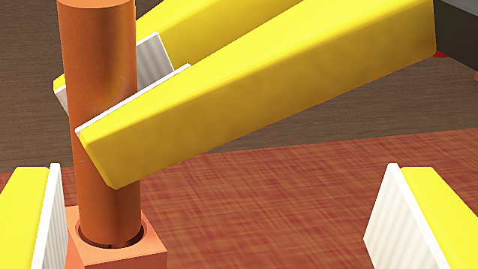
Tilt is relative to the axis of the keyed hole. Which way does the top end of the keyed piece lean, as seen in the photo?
Left
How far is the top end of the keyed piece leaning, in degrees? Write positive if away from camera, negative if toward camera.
-4.4°
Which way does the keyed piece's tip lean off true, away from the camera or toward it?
Away
